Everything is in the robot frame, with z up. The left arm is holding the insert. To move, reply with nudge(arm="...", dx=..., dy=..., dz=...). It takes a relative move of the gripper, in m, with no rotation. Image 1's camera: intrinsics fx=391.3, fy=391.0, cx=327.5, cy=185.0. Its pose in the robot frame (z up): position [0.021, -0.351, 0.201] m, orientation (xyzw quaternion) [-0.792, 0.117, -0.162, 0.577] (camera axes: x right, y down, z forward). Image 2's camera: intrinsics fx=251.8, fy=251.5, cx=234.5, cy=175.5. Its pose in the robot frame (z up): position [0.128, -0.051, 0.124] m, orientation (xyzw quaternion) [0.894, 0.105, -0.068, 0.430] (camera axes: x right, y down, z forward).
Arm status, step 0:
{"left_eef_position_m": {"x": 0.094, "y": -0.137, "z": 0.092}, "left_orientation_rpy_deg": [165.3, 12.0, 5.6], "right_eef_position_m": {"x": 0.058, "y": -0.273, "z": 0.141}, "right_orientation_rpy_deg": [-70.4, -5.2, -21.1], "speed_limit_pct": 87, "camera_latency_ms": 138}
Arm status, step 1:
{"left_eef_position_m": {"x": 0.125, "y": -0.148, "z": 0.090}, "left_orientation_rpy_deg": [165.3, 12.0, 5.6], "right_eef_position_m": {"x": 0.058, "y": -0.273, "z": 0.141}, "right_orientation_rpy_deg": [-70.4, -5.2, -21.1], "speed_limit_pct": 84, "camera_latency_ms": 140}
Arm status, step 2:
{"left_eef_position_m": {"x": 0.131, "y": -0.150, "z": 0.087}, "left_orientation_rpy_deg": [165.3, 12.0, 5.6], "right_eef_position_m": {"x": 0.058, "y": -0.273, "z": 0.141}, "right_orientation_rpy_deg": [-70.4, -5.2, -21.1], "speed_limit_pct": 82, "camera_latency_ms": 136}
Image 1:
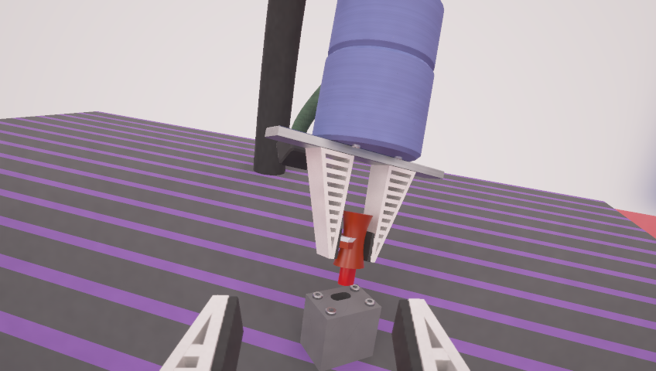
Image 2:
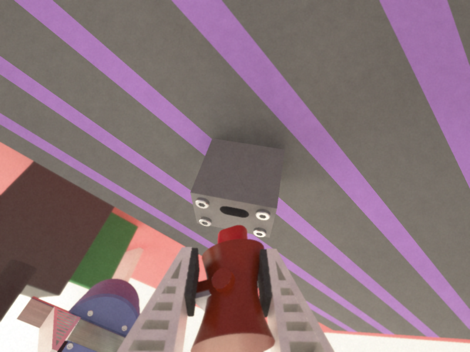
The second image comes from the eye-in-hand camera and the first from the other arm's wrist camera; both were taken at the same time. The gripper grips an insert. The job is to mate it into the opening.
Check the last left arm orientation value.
[165.3, 12.0, 5.6]
